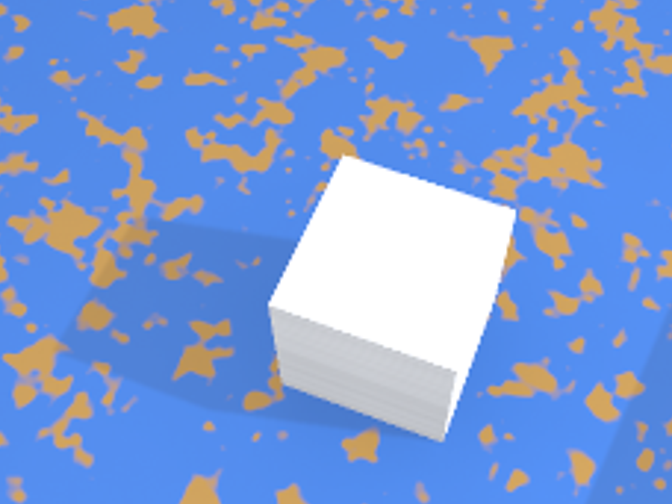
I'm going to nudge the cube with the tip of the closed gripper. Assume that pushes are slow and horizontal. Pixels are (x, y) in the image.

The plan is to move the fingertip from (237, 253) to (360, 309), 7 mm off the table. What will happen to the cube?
It slides along with almost no turn.
